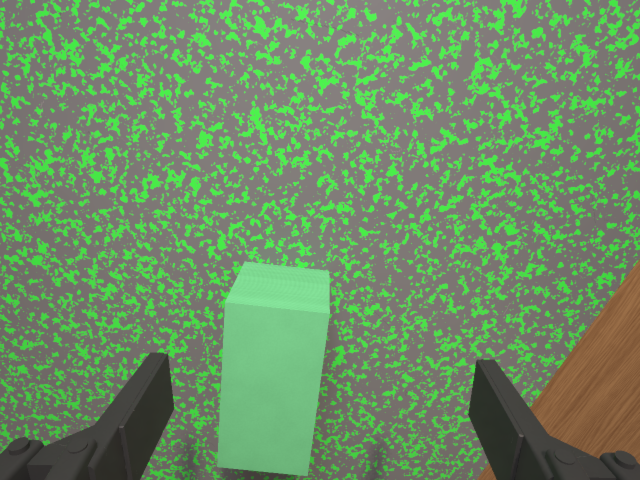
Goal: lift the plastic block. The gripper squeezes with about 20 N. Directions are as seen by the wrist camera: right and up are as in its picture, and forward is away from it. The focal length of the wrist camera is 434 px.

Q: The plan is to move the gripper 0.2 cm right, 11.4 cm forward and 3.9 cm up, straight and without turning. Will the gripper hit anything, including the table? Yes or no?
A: Yes

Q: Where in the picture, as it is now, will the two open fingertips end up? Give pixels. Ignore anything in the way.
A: [236, 259] and [410, 263]

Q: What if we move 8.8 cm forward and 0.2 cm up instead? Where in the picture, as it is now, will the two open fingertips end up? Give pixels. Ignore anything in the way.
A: [224, 327] and [417, 330]

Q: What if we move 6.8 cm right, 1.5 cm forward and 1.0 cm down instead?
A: [356, 393] and [631, 399]

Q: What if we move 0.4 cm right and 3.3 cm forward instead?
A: [205, 356] and [453, 362]
